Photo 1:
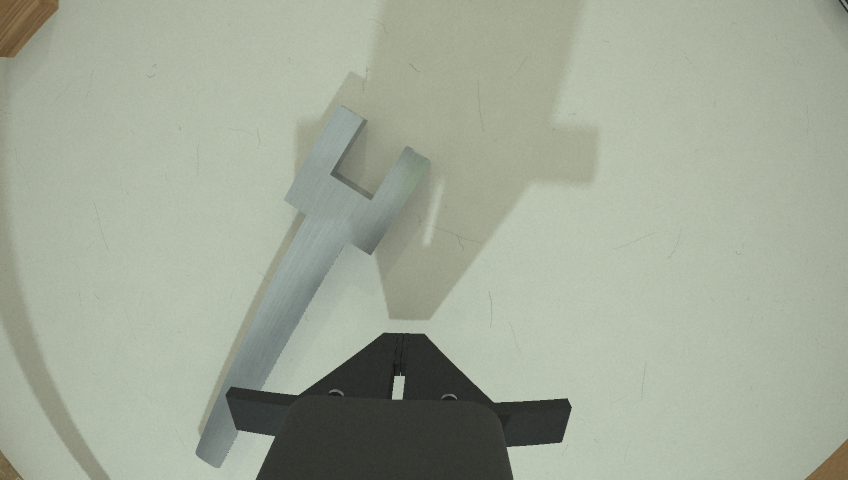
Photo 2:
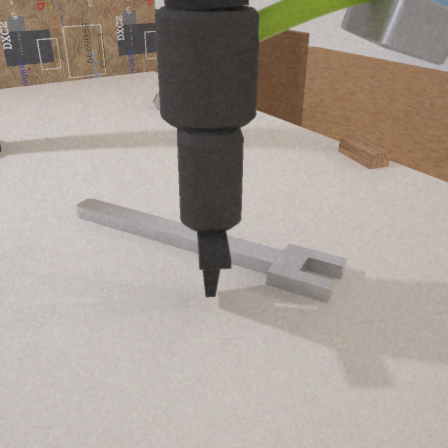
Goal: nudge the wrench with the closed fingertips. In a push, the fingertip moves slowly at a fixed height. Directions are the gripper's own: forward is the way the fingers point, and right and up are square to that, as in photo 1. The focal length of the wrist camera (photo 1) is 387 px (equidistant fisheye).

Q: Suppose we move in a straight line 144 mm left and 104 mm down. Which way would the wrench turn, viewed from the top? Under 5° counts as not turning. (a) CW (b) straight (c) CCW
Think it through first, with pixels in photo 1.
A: The push goes from [404, 338] to [193, 453].
In photo 1, it goes mostly left.
The center of mass is at [272, 328].
The push's line passes below the center of mass.
Pushing left, below the center of mass, turns it clockwise.
Answer: a
